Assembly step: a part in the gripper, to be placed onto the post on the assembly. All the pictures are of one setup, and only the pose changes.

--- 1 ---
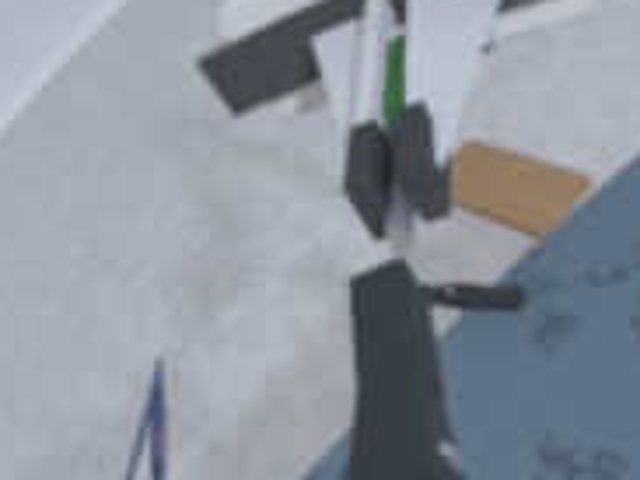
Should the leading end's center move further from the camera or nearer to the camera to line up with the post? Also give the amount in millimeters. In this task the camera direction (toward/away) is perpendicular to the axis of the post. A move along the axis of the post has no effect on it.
8.2 mm further

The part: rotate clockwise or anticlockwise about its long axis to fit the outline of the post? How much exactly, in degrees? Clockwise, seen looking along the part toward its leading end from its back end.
0.7 degrees clockwise
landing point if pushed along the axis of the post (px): (393, 205)

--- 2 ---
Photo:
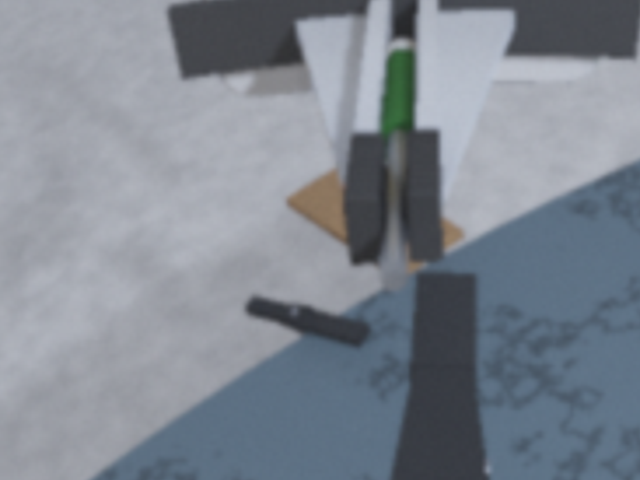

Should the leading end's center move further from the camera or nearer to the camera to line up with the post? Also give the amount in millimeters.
0.5 mm further

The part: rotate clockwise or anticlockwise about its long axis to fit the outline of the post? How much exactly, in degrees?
2.6 degrees anticlockwise
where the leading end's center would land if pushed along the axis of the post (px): (445, 273)
